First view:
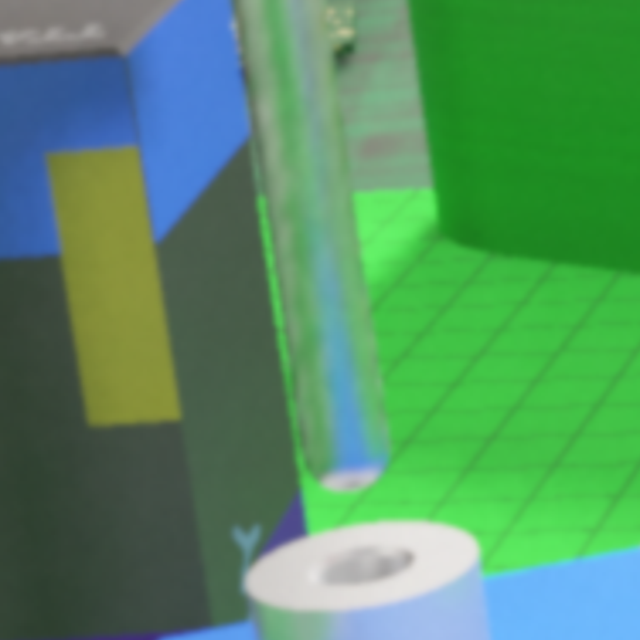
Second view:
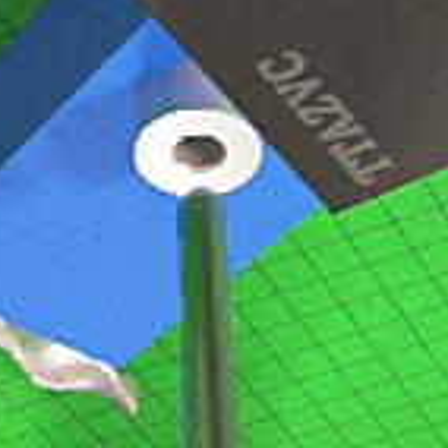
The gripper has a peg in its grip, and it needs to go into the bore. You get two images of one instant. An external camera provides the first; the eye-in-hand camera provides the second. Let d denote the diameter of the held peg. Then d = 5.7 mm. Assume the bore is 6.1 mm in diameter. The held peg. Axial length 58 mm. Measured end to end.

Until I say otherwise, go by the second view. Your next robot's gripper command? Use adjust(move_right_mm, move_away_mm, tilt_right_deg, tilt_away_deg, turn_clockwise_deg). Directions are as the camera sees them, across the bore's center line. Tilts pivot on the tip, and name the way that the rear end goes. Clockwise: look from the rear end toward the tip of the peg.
adjust(-0.1, 0.0, 0, 0, 0)
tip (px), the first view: (351, 487)
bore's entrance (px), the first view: (362, 565)
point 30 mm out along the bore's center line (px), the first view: (296, 121)
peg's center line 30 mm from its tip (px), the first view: (285, 40)
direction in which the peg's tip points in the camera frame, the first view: [0.11, 0.96, 0.24]
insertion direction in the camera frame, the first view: [0.11, 0.96, 0.24]
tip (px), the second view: (200, 191)
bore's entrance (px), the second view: (198, 153)
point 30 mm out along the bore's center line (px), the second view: (210, 406)
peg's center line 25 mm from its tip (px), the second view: (211, 409)
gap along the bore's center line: 5.3 mm
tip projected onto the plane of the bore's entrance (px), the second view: (199, 153)
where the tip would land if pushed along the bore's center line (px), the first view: (362, 564)
